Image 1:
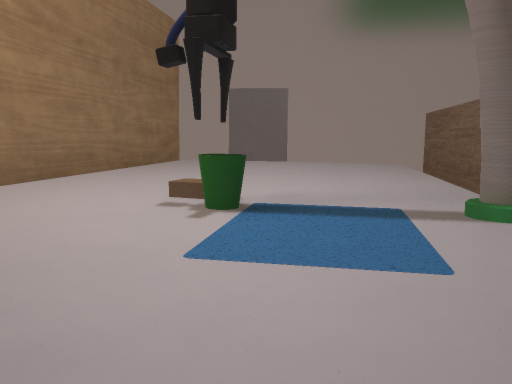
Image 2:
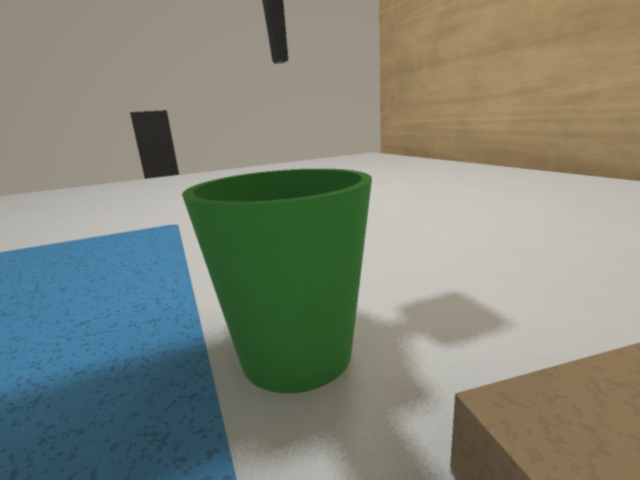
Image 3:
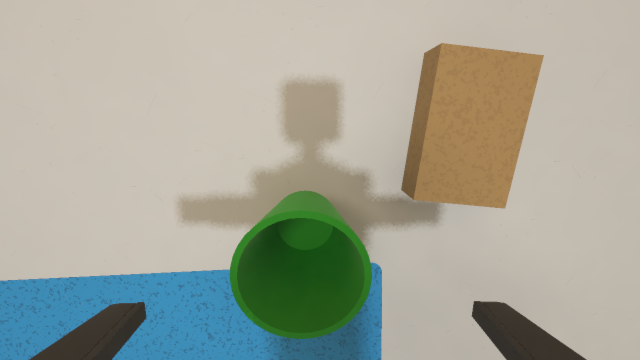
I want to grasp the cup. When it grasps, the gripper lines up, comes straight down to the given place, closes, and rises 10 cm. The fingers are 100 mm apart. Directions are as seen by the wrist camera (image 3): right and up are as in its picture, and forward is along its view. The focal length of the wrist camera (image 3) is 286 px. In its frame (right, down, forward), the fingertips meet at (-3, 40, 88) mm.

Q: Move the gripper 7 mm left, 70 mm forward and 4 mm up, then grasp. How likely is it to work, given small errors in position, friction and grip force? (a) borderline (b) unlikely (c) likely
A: c

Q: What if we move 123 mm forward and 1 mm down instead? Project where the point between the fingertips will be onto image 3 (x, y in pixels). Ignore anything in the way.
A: (316, 235)

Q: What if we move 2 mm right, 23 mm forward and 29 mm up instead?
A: (318, 207)
